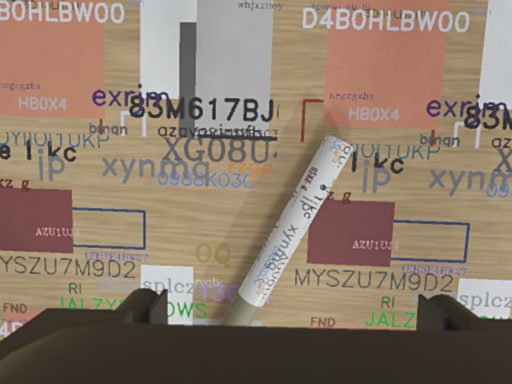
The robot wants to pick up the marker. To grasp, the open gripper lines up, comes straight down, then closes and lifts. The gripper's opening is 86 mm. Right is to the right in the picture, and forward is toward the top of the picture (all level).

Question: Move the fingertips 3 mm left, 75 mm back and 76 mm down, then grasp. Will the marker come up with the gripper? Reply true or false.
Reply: false

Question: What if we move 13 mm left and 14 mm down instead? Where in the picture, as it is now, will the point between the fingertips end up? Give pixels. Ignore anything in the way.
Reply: (255, 296)

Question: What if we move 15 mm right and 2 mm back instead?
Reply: (334, 318)
